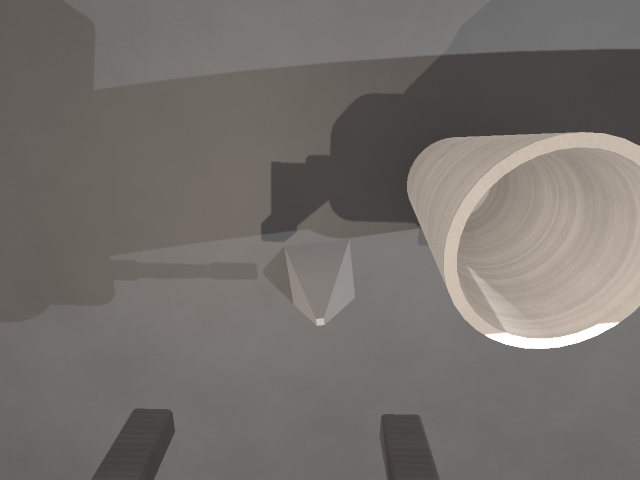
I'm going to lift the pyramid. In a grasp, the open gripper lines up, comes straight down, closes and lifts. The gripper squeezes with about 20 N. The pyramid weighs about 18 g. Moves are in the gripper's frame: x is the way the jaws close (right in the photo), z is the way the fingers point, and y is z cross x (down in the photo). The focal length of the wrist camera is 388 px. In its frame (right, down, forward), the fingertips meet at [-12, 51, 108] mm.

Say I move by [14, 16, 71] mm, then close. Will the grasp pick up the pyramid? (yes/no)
no

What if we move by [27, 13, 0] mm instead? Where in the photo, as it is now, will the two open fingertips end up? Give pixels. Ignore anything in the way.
[274, 457] and [471, 461]

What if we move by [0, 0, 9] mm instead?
[186, 396] and [376, 400]

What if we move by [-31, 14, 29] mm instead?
[120, 386] and [279, 390]

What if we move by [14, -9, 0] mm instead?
[221, 396] and [432, 401]

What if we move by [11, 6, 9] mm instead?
[222, 413] and [408, 417]

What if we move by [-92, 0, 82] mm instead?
[42, 281] and [162, 284]
